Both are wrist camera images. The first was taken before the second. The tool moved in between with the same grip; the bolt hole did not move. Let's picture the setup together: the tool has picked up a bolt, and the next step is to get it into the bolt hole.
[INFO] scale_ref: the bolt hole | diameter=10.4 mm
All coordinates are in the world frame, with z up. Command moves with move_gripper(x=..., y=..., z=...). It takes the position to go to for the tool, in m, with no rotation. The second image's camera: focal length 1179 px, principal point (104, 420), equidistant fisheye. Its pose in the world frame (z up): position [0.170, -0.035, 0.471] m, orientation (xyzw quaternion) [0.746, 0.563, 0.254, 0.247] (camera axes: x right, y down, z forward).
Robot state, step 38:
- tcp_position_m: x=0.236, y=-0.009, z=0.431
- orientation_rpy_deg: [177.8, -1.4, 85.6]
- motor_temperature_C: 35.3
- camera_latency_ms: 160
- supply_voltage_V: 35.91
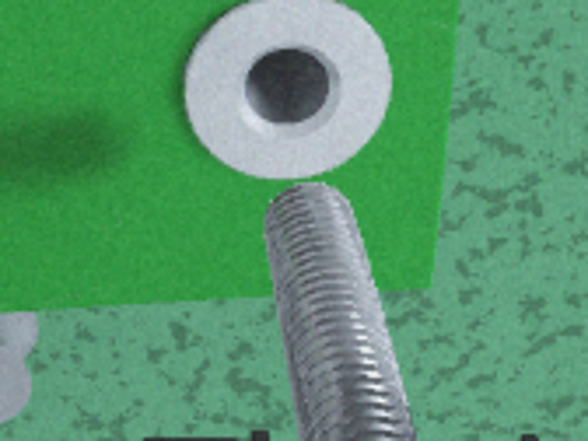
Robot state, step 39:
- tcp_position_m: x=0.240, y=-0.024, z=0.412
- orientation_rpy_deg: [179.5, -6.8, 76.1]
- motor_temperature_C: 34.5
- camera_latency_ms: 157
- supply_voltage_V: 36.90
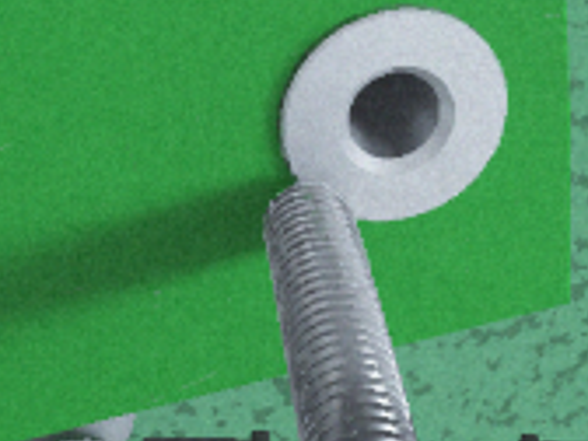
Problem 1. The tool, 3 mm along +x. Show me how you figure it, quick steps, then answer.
Now at x=0.240, y=-0.024, z=0.412
Move by x=0.003, y=0.000, z=0.000
x: 0.240 + 0.003 = 0.243
y: -0.024 + 0.000 = -0.024
z: 0.412 + 0.000 = 0.412
Final answer: move_gripper(x=0.243, y=-0.024, z=0.412)
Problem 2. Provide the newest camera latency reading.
157 ms
